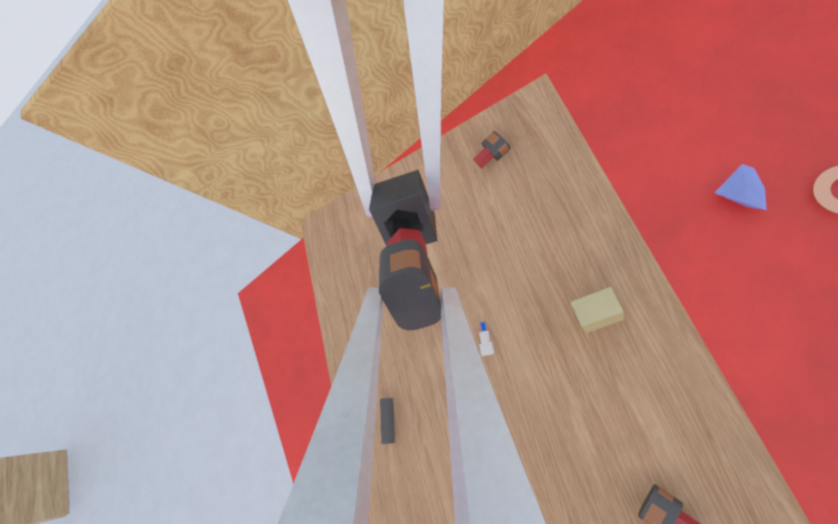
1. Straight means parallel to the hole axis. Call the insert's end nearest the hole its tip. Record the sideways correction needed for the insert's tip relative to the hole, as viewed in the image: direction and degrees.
Right, 3°
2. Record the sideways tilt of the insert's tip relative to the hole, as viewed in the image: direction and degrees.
Left, 3°
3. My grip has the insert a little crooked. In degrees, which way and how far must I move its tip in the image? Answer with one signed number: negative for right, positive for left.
-3°
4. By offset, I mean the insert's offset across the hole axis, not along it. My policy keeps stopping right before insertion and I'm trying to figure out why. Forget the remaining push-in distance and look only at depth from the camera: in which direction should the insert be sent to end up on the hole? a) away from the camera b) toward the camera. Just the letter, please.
b
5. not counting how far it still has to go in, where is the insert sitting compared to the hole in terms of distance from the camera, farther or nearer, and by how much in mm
farther, 3.5 mm
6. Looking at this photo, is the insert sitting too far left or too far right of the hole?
It's sitting too far right.
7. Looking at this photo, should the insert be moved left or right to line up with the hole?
It should be moved left.
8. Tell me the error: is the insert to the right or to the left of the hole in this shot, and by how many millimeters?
To the right, 1.6 millimeters
